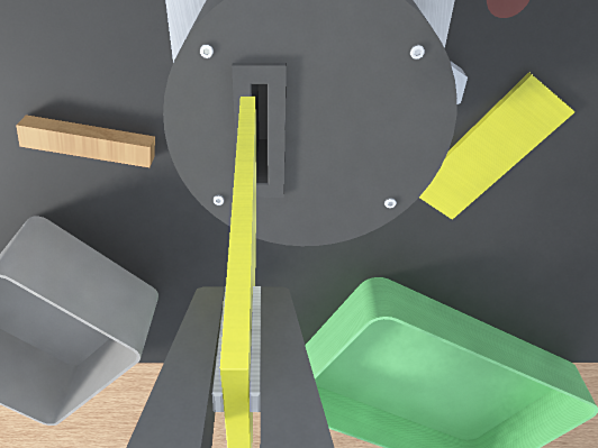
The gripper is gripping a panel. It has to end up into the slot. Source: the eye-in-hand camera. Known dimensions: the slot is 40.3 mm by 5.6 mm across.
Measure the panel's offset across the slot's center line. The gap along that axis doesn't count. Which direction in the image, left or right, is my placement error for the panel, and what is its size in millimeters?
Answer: Left, 3 mm
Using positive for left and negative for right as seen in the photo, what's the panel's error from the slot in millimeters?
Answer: +3 mm
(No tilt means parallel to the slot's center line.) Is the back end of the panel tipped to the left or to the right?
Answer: right
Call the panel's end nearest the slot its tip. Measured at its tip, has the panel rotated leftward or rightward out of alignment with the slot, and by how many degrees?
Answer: Leftward, 3°
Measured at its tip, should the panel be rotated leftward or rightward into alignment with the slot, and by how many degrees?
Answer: Rightward, 3°
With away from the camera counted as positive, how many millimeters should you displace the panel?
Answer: 9 mm
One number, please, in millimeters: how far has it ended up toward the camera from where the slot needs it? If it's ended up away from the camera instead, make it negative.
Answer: +9 mm
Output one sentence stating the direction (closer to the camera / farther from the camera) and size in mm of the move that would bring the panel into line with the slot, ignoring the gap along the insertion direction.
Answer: Move it 9 mm farther from the camera.
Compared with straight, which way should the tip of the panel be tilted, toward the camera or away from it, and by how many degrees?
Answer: Away from the camera, 2°
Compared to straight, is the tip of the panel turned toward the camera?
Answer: Yes
